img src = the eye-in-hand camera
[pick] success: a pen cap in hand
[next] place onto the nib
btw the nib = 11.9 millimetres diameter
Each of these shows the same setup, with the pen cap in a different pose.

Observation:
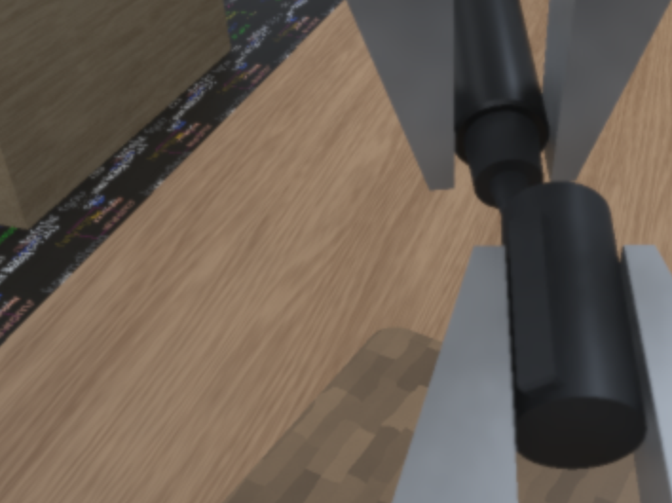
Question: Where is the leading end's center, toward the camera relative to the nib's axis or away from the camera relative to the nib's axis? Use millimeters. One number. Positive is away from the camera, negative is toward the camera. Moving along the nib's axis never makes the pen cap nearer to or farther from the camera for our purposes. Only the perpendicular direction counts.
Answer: -1
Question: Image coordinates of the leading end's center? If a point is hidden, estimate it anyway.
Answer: (555, 219)
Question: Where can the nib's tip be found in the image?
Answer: (514, 217)

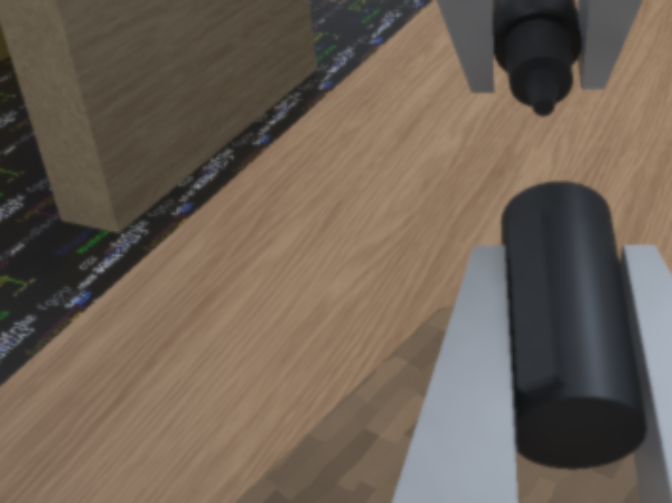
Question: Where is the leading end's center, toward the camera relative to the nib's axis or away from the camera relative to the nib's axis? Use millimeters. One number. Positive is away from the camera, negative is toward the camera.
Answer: 0
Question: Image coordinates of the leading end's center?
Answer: (555, 219)
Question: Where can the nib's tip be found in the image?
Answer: (543, 107)

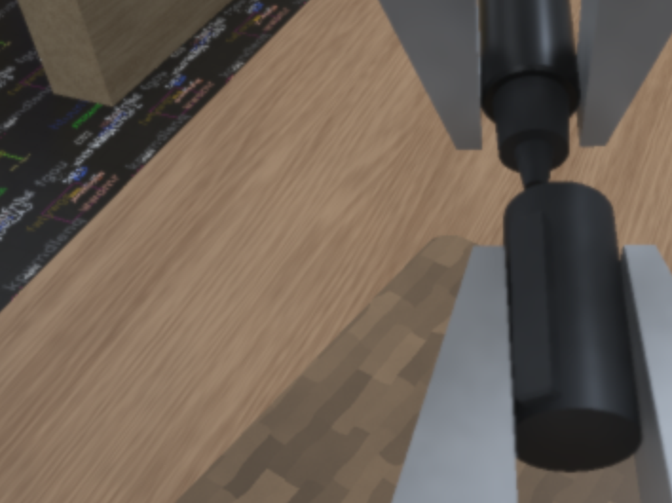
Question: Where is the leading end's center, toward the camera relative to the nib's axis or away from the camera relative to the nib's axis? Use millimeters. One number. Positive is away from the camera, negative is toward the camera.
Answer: 1
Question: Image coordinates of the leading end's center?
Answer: (558, 217)
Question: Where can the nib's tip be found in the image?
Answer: (536, 188)

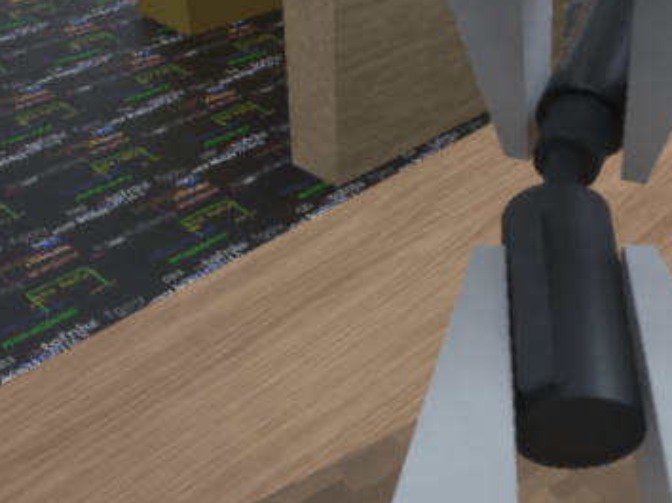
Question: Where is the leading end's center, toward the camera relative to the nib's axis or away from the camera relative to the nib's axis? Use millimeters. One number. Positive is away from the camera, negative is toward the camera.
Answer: -2
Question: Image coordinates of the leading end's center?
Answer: (555, 219)
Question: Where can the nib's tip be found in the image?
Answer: (553, 192)

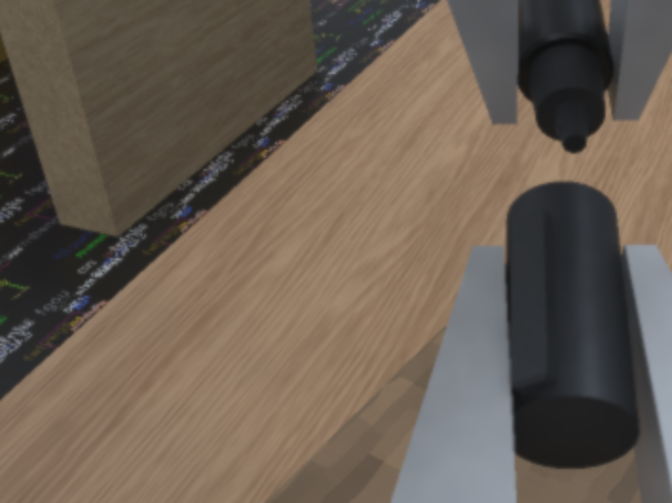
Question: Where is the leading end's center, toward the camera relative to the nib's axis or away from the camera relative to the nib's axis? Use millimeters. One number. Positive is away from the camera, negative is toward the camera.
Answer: 5
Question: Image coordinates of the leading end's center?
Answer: (561, 219)
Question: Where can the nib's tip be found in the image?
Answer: (574, 144)

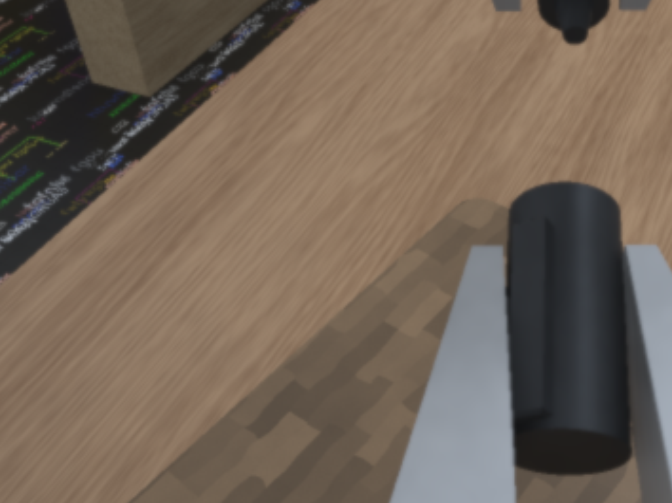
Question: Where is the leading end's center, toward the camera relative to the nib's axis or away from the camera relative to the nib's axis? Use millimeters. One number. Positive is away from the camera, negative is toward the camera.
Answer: 13
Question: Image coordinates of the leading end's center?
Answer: (564, 213)
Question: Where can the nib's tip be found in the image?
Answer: (575, 35)
